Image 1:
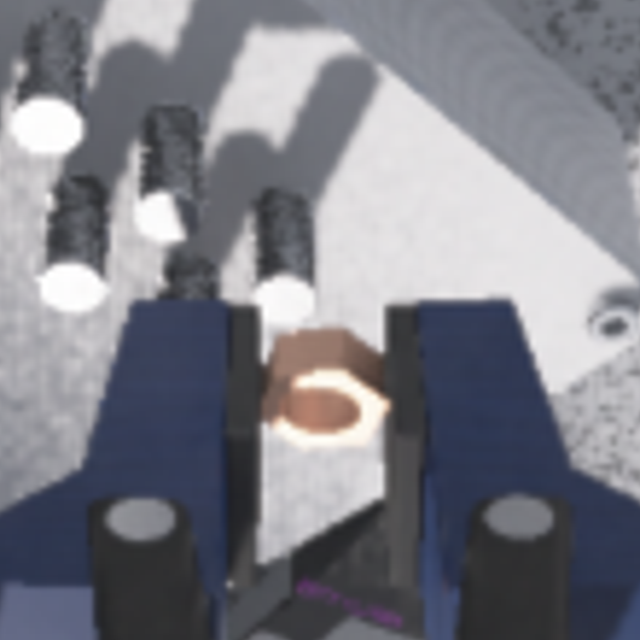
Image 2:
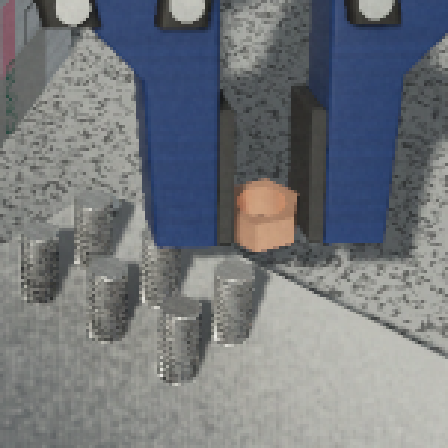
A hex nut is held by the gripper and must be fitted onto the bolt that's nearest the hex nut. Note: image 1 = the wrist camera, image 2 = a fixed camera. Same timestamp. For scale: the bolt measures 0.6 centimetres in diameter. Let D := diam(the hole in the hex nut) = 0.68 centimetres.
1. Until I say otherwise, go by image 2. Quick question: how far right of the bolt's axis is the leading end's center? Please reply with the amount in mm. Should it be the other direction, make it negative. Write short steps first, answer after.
Leading end at [261, 230], bolt at [234, 269]
Gap along the axis ≈ 6.9 mm
Pushed straight on, it lands at [257, 269]
Its miss has a component of 23.4 px right
Scale that way ≈ 6.95 px/mm
Offset = 23.4 / 6.95 = 3.4 mm
Answer: +3.4
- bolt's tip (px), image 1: [283, 301]
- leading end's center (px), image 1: [324, 362]
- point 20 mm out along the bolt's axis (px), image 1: [283, 483]
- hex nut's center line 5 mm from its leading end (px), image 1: [320, 409]
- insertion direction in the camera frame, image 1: [0.00, -0.59, 0.81]
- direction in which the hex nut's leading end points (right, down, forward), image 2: [0.06, 0.84, 0.54]
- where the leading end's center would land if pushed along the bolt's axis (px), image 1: [323, 302]
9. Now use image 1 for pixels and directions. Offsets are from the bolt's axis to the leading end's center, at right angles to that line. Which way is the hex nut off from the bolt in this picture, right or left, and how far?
Right, 3.4 mm
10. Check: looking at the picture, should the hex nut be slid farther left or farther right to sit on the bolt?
Farther left
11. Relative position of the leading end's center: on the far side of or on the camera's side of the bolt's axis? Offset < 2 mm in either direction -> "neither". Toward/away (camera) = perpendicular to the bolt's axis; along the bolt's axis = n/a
neither
